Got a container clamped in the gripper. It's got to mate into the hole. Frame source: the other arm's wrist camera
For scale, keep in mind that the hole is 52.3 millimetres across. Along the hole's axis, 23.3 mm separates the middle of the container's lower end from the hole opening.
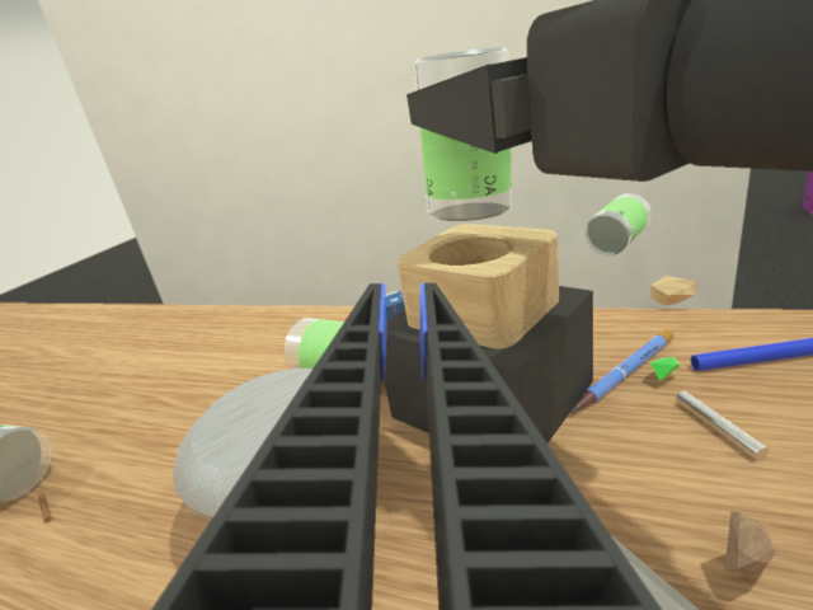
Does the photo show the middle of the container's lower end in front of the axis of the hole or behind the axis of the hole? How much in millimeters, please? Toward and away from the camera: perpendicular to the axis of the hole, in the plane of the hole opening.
Can't tell exactly from this view: probably between 4.0 mm in front and 6.0 mm behind. A closer look or another angle would help.

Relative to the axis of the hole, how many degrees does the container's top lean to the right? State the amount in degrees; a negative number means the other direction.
2.8

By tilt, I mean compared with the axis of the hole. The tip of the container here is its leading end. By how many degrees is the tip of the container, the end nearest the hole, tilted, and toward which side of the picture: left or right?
2.8° to the left

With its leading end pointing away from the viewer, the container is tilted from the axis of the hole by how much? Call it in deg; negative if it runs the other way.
-2.2

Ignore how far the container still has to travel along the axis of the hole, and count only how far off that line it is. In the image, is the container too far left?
No
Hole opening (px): (469, 248)
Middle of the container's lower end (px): (469, 211)
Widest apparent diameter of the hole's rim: 84 px
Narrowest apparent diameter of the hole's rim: 28 px
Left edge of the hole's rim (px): (428, 253)
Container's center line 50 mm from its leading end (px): (464, 124)
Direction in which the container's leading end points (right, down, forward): [0.11, 0.92, 0.39]
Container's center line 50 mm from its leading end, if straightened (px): (460, 124)
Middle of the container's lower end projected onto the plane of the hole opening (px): (473, 247)
